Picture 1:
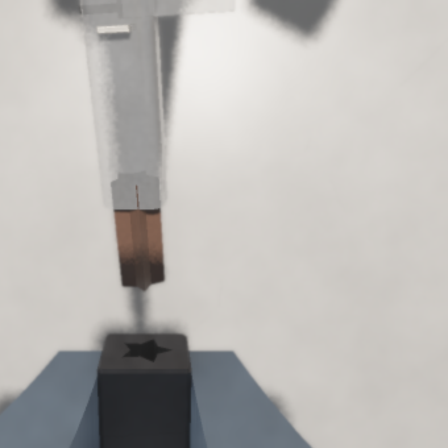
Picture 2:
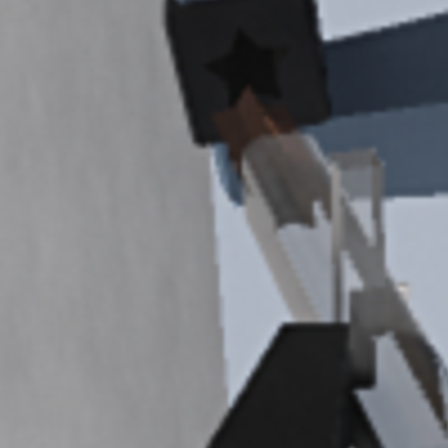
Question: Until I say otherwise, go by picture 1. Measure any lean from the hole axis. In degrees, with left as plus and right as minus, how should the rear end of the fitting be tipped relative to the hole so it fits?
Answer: -4°

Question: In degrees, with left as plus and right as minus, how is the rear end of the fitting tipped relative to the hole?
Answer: +4°

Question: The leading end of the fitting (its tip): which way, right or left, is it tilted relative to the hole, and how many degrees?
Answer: Right, 4°

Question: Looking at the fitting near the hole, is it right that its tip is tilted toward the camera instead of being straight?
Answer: No

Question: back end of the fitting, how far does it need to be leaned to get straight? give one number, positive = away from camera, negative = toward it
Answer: +11°

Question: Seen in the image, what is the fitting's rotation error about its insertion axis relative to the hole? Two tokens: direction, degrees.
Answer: clockwise 10
